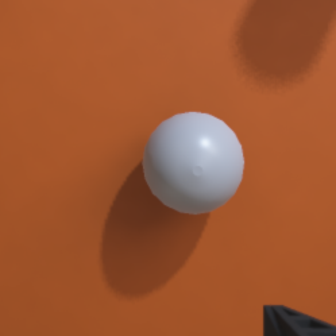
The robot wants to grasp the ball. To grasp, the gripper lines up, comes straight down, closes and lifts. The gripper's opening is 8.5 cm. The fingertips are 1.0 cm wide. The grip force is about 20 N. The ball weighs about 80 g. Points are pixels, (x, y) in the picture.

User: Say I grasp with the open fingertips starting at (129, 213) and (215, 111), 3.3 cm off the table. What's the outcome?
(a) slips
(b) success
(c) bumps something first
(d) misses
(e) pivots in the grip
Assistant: b
